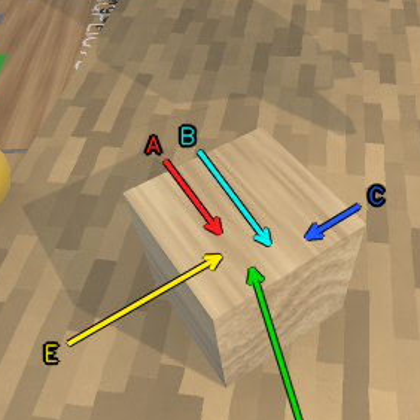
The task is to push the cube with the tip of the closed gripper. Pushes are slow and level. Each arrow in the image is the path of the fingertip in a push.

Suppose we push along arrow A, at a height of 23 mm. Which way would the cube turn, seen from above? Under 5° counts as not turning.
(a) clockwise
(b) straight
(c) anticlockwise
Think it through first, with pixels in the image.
The push goes from (166, 161) to (218, 232).
In the image, it goes mostly down.
The center of mass is at (244, 256). Projected to the push's height, it's at (244, 266).
The push's line passes through the center of mass.
Pushing down, through the center of mass, slides it with almost no turn.
Answer: b
